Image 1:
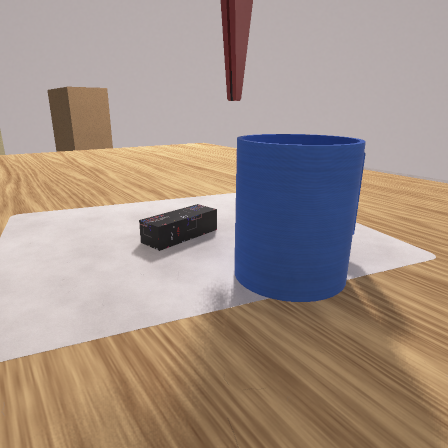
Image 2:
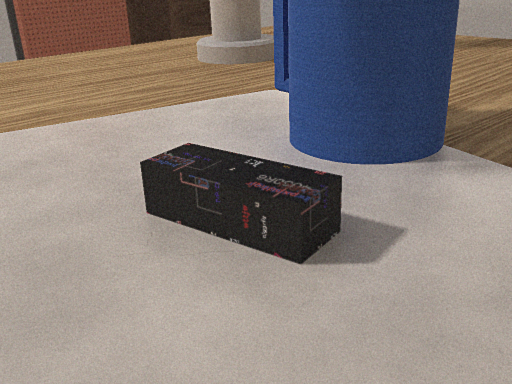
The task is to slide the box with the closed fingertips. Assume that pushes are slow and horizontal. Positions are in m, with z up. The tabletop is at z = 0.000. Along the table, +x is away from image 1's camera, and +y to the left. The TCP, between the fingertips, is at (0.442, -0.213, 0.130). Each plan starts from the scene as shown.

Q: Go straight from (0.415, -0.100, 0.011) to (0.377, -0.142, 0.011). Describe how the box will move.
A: It slides, and turns counterclockwise by about 30° (seen from above).

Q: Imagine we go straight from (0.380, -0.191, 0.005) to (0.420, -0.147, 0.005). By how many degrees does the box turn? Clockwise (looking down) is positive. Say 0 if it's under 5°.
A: -53

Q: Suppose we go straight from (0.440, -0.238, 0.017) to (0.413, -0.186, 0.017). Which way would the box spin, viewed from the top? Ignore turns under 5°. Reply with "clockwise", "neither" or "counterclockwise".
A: neither

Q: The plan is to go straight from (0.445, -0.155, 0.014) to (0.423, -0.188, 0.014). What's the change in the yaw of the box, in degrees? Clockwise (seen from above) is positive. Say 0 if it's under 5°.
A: 31

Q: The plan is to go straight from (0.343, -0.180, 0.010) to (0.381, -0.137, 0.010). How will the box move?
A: It slides, and turns clockwise by about 30° (seen from above).

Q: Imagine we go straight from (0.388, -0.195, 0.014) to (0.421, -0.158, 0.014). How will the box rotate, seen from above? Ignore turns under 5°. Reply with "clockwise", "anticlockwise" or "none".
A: anticlockwise

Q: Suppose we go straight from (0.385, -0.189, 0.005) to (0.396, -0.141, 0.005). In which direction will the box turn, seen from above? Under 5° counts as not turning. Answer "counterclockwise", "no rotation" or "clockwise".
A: clockwise

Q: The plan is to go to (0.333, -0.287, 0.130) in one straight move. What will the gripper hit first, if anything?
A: Nothing

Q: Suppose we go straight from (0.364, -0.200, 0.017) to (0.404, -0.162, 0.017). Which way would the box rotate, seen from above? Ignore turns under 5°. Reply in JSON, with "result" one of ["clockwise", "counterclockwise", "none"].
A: {"result": "counterclockwise"}

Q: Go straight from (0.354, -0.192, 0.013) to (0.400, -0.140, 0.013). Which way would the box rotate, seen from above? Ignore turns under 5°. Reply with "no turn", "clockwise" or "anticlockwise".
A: clockwise
